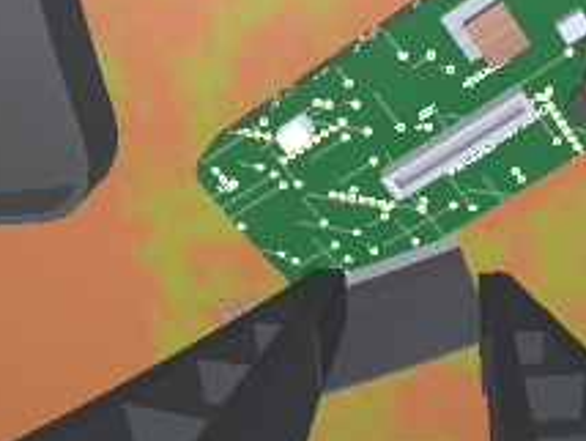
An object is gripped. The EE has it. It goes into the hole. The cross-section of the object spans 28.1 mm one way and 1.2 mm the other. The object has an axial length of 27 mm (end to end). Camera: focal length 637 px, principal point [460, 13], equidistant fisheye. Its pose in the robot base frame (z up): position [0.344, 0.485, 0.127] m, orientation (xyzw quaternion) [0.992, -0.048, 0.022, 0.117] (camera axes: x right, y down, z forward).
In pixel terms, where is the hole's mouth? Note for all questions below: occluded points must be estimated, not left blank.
[458, 148]
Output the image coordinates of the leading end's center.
[375, 265]
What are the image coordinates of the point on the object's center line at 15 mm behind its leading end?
[383, 320]
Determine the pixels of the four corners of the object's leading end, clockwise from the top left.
[296, 289], [454, 233], [456, 239], [299, 294]
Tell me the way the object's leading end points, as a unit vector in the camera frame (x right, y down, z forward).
[-0.19, -0.17, 0.97]
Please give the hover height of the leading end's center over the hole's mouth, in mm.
24
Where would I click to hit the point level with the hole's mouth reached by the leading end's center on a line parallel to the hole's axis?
[383, 193]
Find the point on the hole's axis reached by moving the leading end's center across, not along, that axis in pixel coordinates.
[466, 215]
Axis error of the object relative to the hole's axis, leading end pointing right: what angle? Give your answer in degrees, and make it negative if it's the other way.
-8
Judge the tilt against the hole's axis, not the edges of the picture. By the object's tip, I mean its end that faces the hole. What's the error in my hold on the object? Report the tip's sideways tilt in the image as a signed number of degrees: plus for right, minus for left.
-8°
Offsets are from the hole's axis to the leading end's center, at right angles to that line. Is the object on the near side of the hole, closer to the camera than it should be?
No
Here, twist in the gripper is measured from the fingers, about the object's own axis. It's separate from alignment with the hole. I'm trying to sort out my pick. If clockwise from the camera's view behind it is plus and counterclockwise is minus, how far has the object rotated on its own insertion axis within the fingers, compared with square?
-19°
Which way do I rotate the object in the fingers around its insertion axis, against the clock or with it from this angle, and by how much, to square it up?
With the clock, 19°
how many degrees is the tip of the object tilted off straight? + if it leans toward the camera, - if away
-3°
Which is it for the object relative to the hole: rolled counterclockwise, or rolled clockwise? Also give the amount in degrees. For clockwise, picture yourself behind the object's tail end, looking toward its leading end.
16 degrees clockwise
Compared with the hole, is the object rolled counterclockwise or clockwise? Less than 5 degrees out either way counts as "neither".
clockwise
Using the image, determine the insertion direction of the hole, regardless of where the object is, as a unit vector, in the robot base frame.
[0.00, 0.00, -1.00]
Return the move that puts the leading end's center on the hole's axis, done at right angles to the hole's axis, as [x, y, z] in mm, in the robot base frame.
[15.5, 8.3, 0.0]
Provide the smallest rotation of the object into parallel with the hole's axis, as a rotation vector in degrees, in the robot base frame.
[2, -8, 0]
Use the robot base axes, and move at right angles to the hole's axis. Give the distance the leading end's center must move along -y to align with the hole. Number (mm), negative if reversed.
-8
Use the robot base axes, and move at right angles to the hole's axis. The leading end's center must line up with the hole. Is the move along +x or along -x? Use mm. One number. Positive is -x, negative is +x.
-15
